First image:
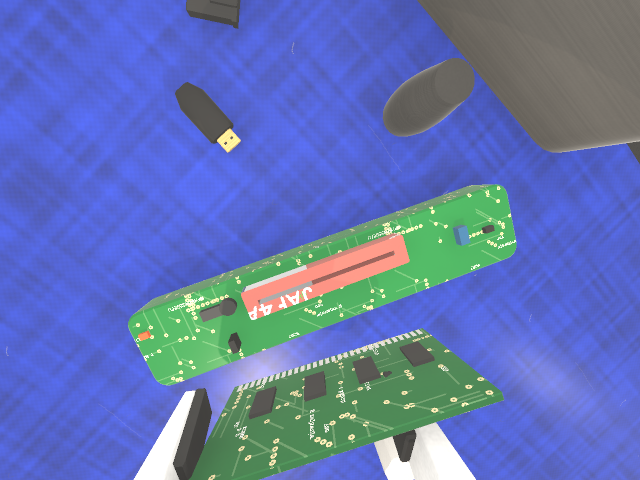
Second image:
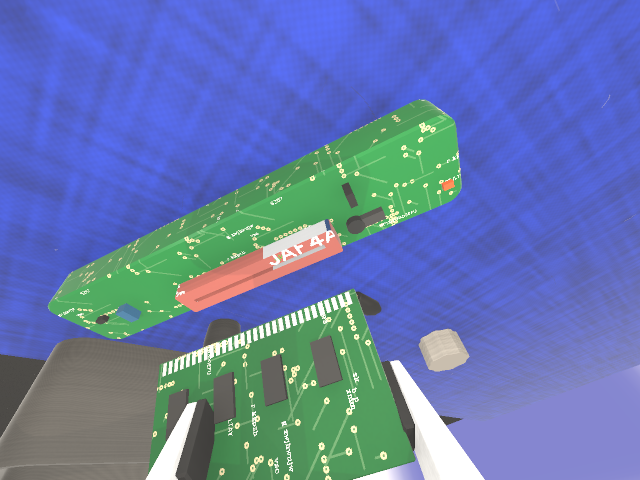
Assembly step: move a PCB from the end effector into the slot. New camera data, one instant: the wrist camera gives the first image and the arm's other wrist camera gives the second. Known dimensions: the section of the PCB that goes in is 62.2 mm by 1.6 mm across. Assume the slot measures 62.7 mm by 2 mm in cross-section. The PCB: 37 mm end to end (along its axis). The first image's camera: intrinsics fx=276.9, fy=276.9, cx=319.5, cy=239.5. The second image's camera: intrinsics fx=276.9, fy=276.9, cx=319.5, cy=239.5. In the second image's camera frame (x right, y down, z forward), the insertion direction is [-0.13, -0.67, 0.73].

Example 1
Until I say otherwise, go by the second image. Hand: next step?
Tilt the PCB's rear end 8° to the left and 8° toward the viewer, pivoting on its leading end. Turn it 3° anticlockwise, as seen from its rear end. Move the PCB 16.7 mm away from the viewer. Then push it straight in.
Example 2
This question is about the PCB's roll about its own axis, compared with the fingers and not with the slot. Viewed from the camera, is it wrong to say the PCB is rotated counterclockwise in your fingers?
No
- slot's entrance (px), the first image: (327, 277)
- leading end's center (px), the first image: (330, 359)
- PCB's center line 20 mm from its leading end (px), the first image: (335, 394)
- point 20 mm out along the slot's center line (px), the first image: (335, 293)
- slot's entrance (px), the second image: (256, 275)
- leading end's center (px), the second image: (253, 328)
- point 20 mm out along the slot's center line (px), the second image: (254, 316)
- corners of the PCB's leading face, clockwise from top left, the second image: (162, 362), (350, 289), (351, 291), (166, 363)
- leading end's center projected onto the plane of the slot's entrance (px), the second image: (257, 245)
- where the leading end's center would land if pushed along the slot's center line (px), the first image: (317, 312)
